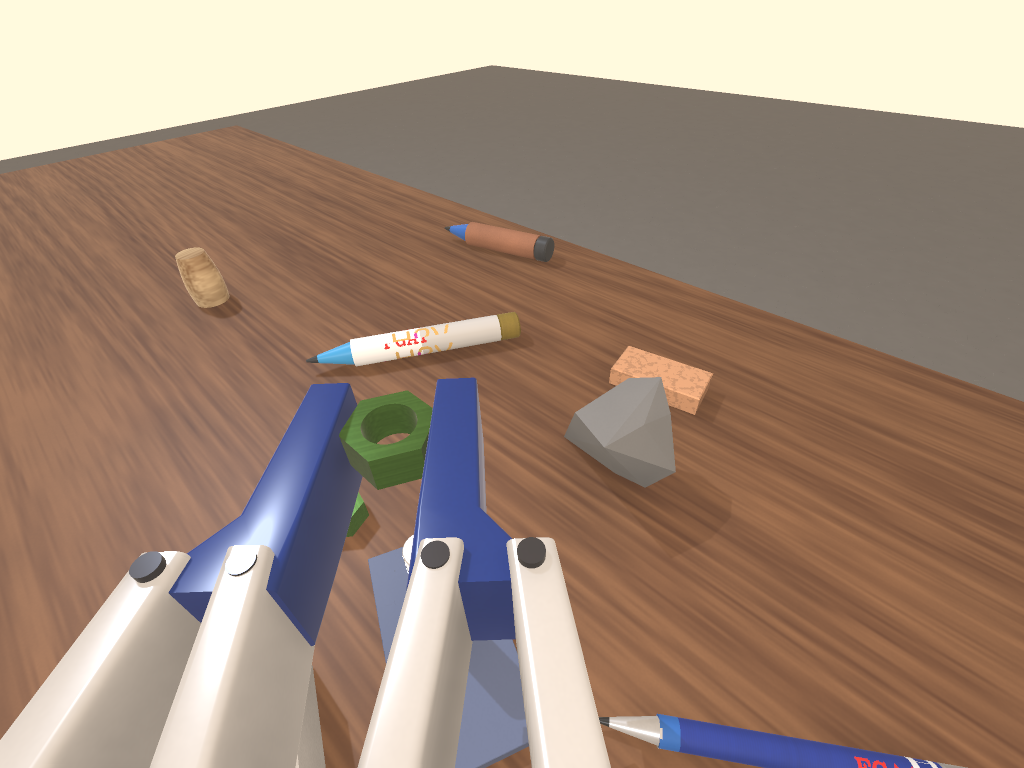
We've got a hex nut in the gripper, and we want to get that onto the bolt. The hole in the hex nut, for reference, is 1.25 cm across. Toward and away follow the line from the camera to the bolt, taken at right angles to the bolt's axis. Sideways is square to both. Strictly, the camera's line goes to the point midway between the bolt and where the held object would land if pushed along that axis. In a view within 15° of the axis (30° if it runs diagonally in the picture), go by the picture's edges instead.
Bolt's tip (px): (421, 548)
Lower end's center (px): (397, 452)
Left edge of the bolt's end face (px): (402, 555)
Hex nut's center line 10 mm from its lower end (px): (389, 423)
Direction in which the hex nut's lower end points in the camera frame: [0.02, 0.74, 0.67]
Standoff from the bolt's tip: 40 mm
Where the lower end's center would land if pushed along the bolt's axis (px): (422, 542)
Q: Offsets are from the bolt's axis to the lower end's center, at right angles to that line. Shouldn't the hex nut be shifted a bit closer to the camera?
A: Yes
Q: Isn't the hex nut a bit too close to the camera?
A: No
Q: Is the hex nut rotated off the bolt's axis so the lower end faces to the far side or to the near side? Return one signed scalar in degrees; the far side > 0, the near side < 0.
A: 1
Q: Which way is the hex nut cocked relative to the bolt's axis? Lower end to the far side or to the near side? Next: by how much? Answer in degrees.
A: Far side, 1 deg
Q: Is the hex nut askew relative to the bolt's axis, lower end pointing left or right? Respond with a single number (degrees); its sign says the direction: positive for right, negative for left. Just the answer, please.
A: 0
